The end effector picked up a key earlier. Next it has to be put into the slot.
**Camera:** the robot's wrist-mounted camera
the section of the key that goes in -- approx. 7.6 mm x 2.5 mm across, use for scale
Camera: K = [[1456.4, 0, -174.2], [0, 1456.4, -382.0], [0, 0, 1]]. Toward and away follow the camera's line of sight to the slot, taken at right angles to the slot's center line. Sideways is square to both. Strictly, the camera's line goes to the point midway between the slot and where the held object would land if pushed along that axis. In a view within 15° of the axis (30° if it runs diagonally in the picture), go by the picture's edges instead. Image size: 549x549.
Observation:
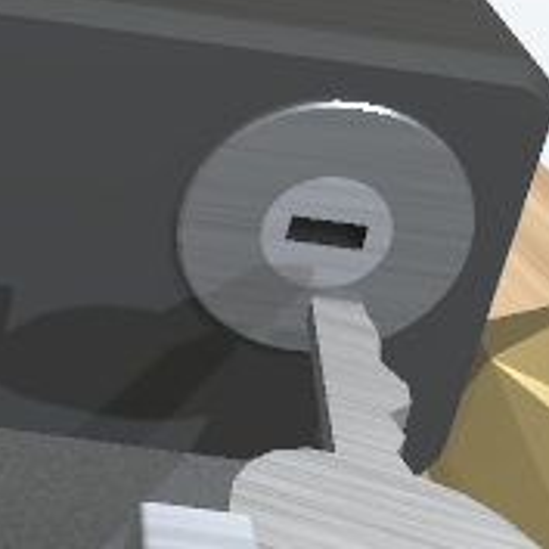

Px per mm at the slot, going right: 9.7
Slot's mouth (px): [326, 232]
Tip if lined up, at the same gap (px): [350, 284]

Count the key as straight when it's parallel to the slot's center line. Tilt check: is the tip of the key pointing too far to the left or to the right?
right

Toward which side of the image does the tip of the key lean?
Right
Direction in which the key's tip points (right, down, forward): [0.23, -0.15, 0.96]
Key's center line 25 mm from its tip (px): [380, 483]

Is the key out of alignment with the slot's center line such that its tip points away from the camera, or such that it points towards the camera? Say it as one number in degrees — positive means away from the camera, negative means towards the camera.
11

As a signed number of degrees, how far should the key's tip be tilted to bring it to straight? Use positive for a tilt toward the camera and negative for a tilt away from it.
+11°
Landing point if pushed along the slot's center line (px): [321, 249]
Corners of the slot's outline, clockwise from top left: [291, 215], [368, 225], [361, 250], [284, 239]

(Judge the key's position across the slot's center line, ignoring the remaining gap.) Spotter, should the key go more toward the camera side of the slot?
Yes

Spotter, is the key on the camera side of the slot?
No
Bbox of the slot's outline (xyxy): [284, 215, 368, 250]
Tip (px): [345, 301]
